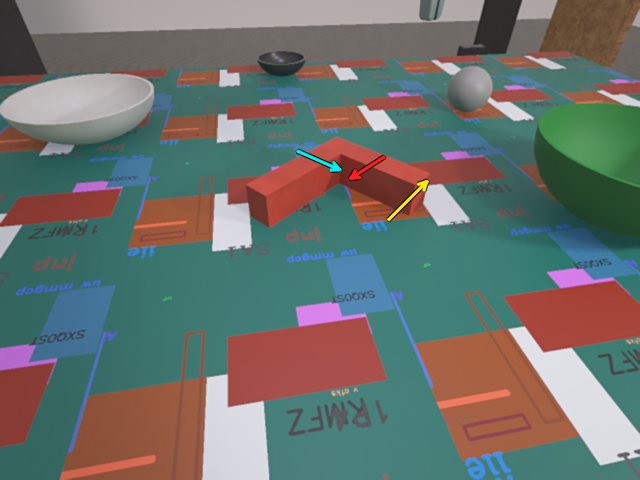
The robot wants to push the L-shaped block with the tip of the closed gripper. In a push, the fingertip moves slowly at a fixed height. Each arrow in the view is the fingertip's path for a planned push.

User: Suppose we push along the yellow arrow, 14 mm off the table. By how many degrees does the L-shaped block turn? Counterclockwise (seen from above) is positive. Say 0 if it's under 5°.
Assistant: 29

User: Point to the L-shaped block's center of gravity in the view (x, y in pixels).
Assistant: (336, 178)
